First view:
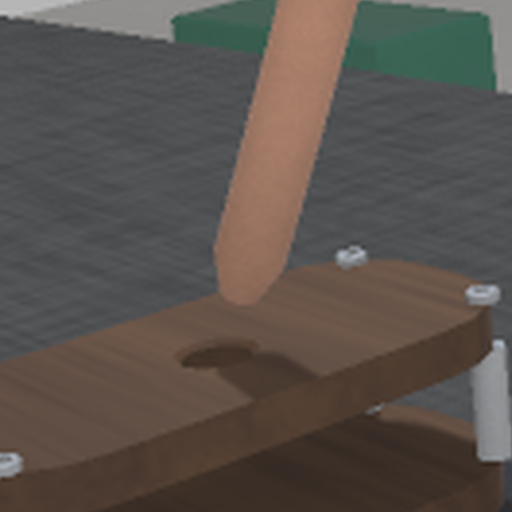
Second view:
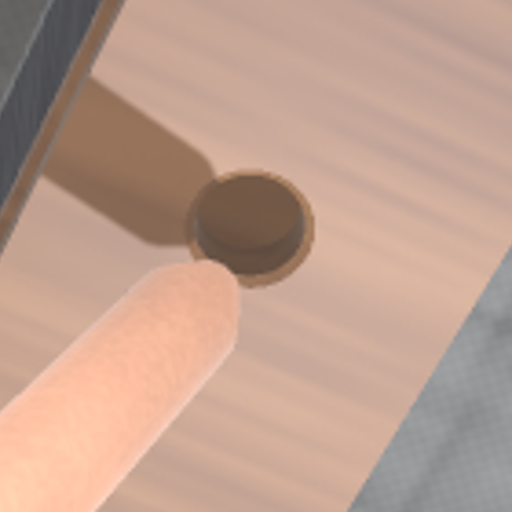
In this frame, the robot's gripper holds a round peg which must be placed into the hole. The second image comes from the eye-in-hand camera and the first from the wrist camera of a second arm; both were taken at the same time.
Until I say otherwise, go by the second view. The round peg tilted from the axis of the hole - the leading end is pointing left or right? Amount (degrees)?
Right, 23°
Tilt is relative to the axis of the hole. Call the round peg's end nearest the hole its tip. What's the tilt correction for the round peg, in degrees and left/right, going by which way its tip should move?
23° left
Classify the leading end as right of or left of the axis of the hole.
Left
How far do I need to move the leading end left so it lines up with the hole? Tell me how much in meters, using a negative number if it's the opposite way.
-0.003
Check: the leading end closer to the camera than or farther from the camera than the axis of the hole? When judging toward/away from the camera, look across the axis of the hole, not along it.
Farther
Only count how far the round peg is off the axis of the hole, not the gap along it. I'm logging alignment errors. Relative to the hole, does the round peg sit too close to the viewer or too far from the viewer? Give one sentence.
It sits too far from the viewer.
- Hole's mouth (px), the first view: (216,352)
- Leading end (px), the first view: (239,294)
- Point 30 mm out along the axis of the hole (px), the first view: (188,132)
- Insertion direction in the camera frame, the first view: [0.16, 0.96, 0.23]
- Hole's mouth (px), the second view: (249,229)
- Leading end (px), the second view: (211,288)
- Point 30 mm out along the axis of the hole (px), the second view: (256,405)
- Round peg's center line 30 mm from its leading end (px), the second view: (38,471)
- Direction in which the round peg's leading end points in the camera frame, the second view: [0.40, -0.35, 0.85]
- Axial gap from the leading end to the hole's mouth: 0.008 m
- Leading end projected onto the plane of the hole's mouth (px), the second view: (212,249)
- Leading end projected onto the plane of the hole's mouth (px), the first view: (245,349)
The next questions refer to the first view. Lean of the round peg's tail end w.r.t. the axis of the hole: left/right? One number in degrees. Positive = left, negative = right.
-20
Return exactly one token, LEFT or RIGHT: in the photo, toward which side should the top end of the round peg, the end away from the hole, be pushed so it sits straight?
LEFT
